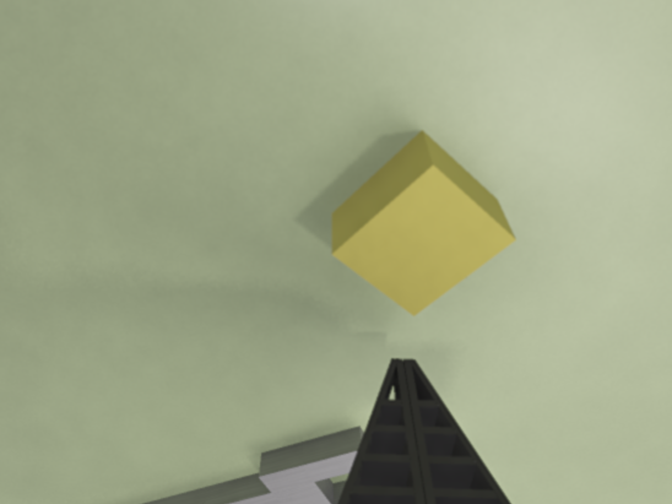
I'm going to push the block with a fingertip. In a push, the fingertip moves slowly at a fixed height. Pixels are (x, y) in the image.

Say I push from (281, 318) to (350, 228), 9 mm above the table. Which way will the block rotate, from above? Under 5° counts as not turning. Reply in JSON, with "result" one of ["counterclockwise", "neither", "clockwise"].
{"result": "clockwise"}
